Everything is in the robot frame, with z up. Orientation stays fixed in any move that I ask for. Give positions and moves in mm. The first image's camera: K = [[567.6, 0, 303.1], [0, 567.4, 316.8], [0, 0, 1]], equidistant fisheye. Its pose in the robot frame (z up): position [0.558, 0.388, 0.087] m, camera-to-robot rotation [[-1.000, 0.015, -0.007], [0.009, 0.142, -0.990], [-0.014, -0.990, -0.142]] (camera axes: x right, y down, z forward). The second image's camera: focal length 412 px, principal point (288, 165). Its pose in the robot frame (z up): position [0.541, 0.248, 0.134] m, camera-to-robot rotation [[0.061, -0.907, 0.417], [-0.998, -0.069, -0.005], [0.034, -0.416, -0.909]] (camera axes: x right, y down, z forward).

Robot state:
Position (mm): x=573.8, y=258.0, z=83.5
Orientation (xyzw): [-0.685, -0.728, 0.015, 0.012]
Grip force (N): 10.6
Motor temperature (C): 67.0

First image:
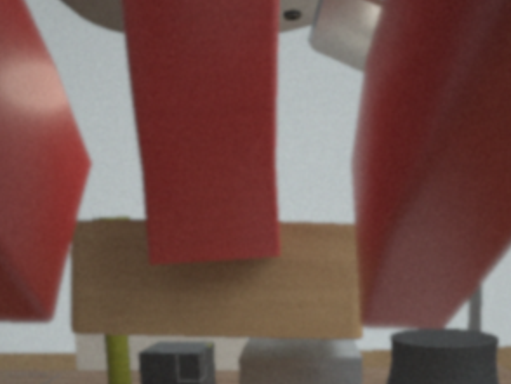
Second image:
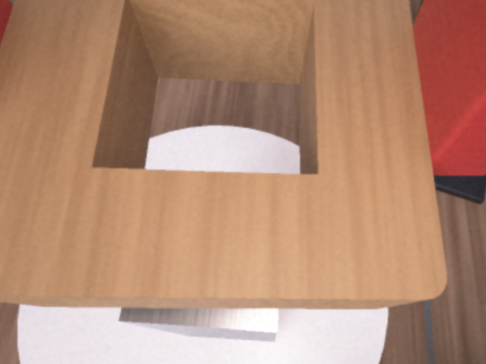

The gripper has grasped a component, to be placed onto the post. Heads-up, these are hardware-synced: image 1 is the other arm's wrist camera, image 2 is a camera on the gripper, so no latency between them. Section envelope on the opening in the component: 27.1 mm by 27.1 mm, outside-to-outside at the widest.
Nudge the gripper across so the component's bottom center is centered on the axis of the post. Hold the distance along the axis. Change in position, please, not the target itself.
x=-17.7, y=1.3, z=0.0
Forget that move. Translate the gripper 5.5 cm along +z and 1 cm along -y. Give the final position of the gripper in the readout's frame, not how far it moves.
x=573.8, y=248.0, z=138.5
